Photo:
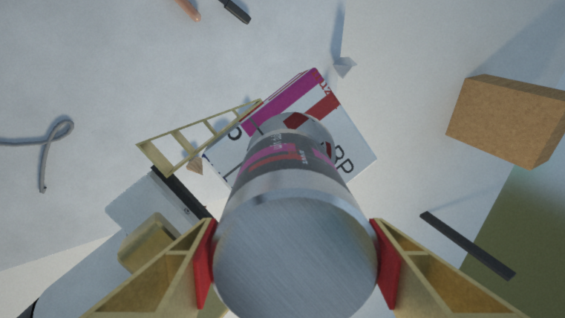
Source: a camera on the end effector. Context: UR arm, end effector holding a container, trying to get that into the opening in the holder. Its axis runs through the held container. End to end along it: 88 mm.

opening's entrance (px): (292, 158)
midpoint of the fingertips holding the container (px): (292, 238)
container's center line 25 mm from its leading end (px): (287, 187)
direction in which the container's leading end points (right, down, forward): [0.01, -0.26, 0.97]
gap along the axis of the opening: 0.0161 m
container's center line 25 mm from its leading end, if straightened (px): (294, 182)
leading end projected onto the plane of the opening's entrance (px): (281, 164)
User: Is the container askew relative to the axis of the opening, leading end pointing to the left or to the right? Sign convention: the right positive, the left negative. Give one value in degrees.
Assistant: 9
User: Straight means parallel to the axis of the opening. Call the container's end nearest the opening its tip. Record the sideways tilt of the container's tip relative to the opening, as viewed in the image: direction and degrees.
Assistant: Right, 9°
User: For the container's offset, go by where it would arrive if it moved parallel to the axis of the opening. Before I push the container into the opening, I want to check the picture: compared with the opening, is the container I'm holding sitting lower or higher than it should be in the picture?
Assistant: lower
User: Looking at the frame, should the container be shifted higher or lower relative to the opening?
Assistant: Higher
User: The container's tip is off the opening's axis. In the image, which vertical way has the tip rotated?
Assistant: Up
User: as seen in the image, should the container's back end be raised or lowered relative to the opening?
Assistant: it should be raised.
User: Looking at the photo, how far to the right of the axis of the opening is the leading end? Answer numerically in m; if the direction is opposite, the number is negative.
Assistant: -0.0076
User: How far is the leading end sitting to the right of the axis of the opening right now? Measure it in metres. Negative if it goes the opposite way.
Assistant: -0.0076
